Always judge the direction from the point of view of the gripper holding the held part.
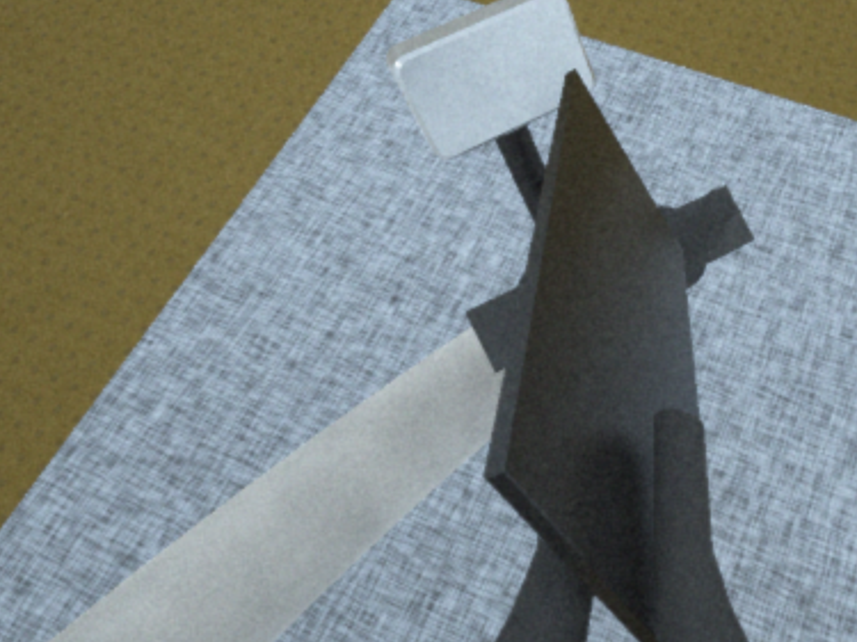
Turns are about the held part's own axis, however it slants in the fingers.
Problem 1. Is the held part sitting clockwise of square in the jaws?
no
